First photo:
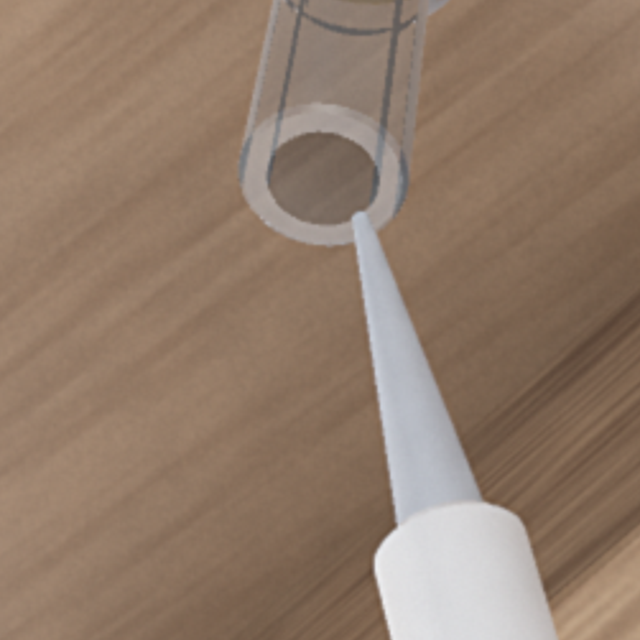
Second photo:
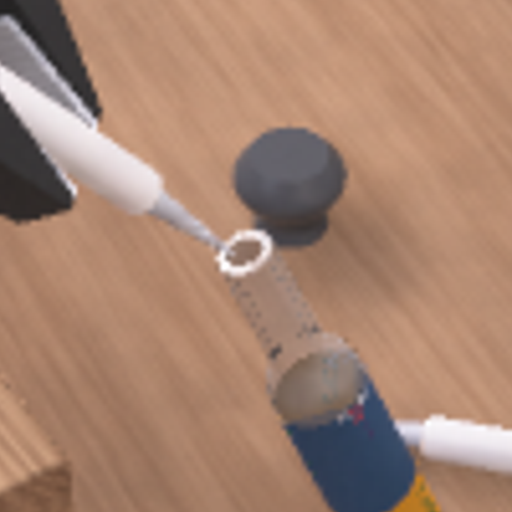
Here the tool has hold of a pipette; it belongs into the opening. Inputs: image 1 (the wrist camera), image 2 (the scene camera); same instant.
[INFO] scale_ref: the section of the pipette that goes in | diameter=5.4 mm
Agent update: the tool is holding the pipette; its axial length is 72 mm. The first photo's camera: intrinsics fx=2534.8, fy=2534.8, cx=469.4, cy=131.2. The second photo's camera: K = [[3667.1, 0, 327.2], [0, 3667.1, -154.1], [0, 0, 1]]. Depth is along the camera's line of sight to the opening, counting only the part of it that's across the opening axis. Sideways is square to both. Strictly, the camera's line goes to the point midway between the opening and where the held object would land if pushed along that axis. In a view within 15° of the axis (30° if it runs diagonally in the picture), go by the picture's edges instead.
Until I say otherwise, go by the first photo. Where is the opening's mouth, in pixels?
(323,179)

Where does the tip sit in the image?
(360,217)

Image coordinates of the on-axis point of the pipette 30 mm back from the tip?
(464,603)

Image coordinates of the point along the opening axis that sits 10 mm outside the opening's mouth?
(308,270)

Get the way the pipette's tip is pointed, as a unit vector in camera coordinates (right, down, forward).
[-0.22, -0.70, 0.68]

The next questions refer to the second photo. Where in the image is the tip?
(231,253)

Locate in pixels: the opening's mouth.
(244,252)

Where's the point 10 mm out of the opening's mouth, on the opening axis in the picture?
(224,215)

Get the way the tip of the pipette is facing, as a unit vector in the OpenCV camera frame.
[0.58, 0.48, 0.66]

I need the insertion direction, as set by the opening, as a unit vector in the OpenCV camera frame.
[0.35, 0.73, 0.59]

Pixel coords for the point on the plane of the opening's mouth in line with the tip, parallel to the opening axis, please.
(236,263)

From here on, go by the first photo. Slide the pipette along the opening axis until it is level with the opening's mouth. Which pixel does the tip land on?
(363,192)

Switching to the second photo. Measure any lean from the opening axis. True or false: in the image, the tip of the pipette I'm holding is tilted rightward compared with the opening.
True

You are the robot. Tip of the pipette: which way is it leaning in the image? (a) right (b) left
a

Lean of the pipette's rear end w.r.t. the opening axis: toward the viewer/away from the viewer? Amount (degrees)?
Toward, 6°

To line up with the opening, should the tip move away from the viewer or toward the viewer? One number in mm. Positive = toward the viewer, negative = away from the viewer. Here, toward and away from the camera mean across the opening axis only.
-1.7

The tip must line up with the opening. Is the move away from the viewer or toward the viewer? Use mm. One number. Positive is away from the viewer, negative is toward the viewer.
+1.7

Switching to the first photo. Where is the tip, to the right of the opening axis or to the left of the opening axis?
Right
